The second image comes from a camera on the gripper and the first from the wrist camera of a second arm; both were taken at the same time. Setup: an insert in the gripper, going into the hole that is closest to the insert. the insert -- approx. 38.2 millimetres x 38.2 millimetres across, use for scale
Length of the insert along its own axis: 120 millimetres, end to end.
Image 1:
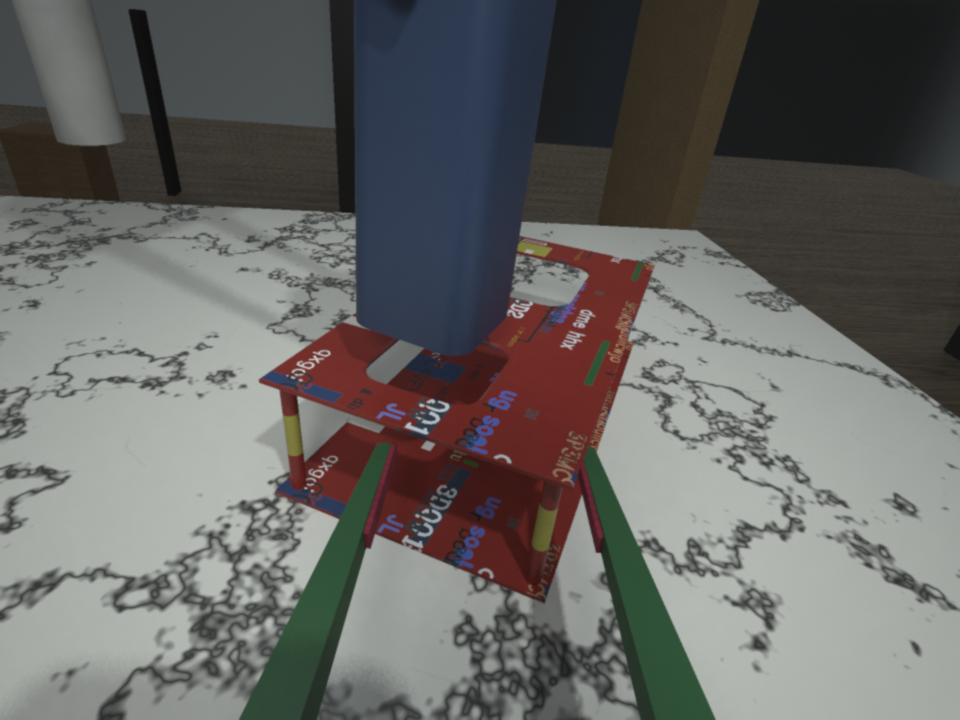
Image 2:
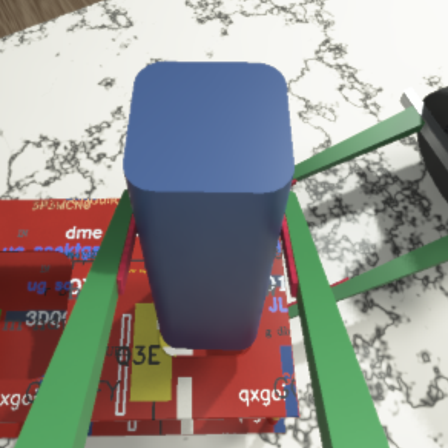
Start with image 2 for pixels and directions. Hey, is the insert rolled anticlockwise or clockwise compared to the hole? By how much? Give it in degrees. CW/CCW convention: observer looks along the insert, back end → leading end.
Clockwise, 2°
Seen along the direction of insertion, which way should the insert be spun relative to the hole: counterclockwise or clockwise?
It should be spun counterclockwise.
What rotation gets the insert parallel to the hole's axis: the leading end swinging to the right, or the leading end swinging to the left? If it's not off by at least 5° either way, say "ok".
ok
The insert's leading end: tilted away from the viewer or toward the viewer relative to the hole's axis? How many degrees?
Toward, 1°
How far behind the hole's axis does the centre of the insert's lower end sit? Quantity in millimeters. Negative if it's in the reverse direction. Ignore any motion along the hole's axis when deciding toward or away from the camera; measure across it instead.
-1.9
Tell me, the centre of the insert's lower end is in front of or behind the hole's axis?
In front
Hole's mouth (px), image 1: (440, 360)
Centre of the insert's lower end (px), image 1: (434, 315)
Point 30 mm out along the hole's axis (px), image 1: (445, 274)
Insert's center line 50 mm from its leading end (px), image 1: (448, 145)
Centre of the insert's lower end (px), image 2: (209, 299)
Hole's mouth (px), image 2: (204, 307)
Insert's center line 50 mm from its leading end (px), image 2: (209, 247)
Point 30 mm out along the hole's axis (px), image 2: (205, 283)
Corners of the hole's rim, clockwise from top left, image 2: (161, 264), (246, 263), (252, 354), (158, 356)
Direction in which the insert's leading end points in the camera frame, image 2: [0.01, 0.63, 0.78]
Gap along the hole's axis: 16.7 mm
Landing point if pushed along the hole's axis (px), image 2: (208, 312)
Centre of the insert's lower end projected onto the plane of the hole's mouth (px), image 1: (432, 361)
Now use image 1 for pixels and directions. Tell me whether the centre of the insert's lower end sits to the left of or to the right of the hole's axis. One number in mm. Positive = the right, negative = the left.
-2.5
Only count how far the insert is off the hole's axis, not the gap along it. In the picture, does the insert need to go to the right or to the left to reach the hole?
It needs to go to the right.
